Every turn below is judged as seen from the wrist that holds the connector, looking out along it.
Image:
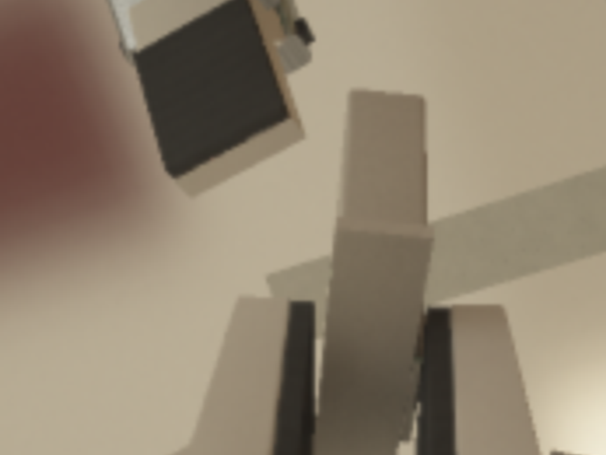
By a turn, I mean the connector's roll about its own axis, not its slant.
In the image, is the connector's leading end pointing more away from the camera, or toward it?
away
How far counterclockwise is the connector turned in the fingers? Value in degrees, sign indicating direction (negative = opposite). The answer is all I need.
-4
